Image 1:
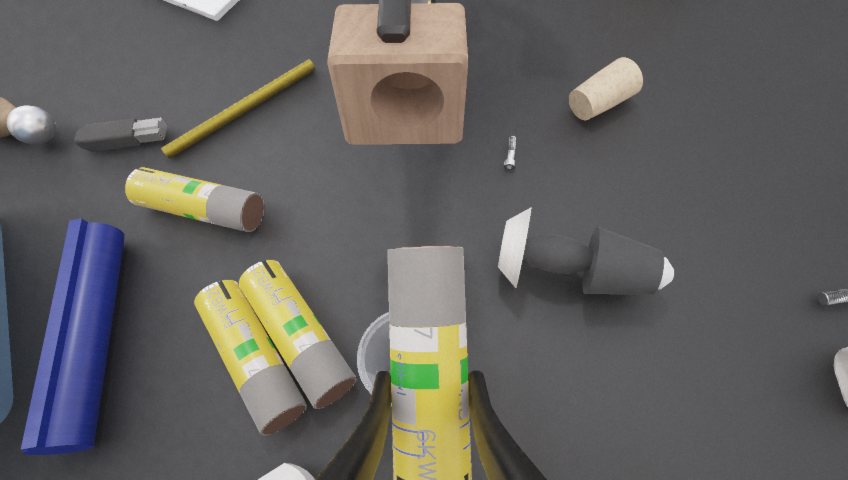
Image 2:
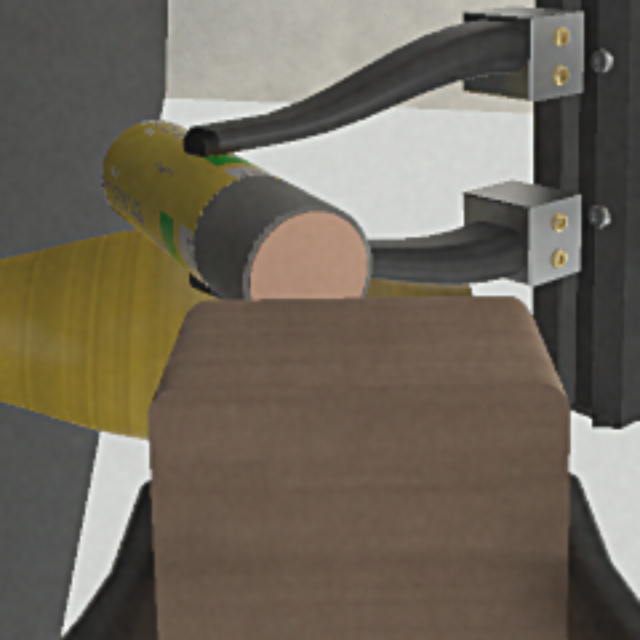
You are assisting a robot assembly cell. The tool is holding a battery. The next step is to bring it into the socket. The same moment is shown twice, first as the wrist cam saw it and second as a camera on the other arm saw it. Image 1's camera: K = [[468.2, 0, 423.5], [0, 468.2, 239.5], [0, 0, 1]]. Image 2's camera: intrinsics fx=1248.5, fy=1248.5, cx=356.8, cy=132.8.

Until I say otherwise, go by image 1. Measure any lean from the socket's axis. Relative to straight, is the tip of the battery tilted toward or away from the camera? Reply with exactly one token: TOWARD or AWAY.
TOWARD
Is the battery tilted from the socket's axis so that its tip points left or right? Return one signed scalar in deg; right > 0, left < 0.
-3
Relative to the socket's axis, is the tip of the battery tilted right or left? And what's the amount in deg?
Left, 3°
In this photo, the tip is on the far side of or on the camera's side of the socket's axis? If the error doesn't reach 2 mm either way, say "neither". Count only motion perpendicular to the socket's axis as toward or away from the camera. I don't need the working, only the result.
Far side
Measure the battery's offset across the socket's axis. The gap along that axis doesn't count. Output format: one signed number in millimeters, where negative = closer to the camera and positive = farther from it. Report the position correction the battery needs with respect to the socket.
-8.9
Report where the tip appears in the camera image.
(425, 248)
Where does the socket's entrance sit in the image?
(407, 102)
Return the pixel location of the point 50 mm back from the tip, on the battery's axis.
(431, 433)
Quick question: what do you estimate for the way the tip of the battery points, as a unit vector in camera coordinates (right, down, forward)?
[-0.03, -1.00, 0.06]
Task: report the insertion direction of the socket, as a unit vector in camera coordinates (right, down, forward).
[0.00, -0.86, 0.51]
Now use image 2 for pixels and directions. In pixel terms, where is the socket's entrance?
(380, 451)
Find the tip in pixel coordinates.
(310, 274)
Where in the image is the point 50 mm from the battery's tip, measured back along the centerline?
(189, 196)
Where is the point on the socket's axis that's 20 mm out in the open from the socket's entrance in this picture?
(376, 380)
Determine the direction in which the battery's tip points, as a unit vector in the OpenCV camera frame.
[0.47, 0.19, -0.86]
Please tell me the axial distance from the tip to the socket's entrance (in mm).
47.1 mm
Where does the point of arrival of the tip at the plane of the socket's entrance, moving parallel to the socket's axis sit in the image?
(296, 405)
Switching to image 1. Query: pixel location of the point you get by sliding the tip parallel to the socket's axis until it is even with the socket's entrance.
(425, 123)
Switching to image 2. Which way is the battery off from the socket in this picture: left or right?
left
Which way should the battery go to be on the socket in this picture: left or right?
right
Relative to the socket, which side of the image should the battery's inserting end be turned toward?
Left
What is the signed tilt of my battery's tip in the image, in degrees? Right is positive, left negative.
28°
